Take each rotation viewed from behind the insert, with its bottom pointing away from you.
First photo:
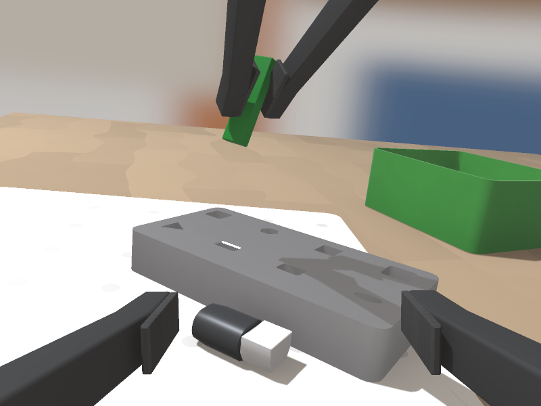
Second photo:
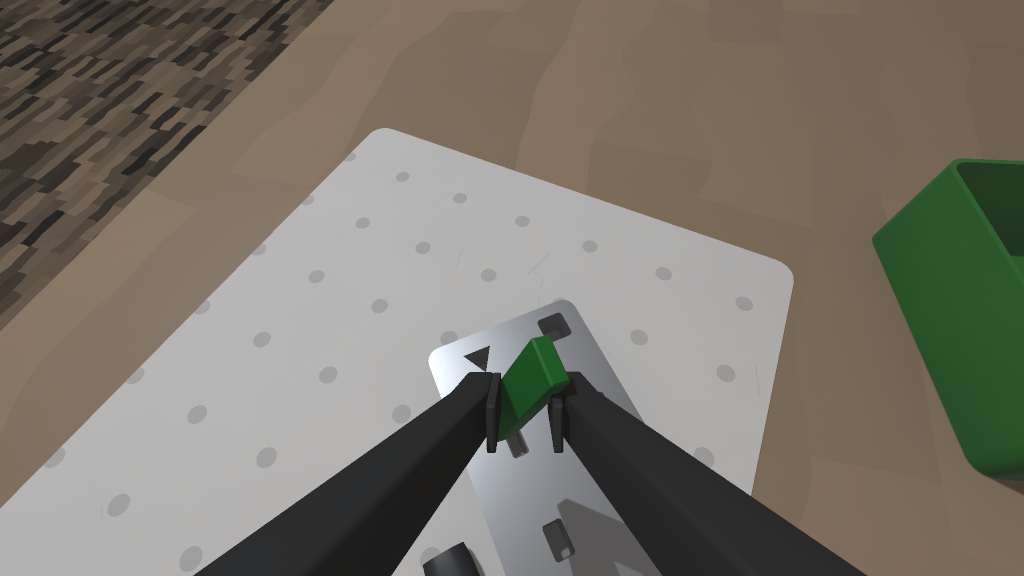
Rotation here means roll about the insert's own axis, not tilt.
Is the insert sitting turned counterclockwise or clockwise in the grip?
counterclockwise
